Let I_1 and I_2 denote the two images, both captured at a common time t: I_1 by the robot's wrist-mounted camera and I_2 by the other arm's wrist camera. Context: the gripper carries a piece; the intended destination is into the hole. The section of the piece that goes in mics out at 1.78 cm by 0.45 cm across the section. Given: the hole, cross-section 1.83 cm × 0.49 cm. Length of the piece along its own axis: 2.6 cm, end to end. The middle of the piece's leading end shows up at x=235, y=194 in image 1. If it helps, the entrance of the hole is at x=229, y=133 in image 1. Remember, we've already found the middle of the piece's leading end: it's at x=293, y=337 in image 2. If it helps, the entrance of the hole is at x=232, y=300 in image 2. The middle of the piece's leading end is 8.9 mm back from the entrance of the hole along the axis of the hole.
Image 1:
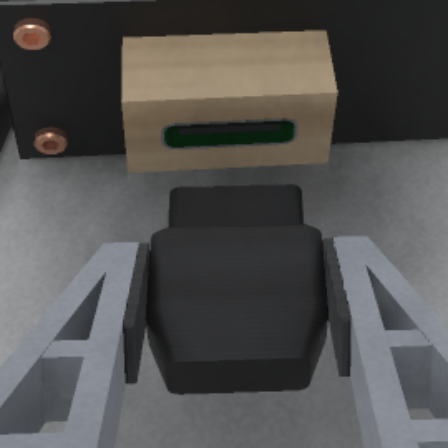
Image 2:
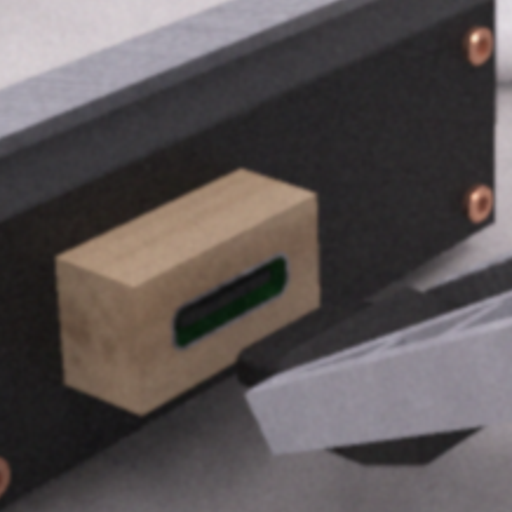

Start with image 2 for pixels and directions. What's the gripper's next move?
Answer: Swing the piece's tail end 4° away from the camera, pivoting on its leading end. Move the piece 1.5 mm up in the image and 1.4 mm toward the camera. Then slide it straight in.
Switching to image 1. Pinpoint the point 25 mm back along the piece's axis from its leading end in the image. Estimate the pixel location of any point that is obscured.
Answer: x=238, y=367
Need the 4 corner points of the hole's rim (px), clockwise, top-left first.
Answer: x=163, y=125, x=295, y=119, x=293, y=141, x=164, y=147
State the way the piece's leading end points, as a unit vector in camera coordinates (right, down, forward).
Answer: [-0.05, -0.68, 0.74]
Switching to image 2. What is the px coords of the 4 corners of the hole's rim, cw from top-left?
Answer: x=173, y=312, x=286, y=252, x=287, y=289, x=175, y=351
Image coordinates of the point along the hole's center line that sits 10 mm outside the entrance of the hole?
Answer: x=298, y=325
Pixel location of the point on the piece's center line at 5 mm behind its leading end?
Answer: x=325, y=349
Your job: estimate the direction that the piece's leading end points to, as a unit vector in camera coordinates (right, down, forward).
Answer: [-0.82, -0.20, 0.53]
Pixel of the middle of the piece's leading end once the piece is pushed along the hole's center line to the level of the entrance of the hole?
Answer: x=234, y=315
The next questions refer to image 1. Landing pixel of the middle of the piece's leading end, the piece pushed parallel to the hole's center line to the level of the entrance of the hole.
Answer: x=231, y=142
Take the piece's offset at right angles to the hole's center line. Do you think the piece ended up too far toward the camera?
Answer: No
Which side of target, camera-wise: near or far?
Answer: Far.
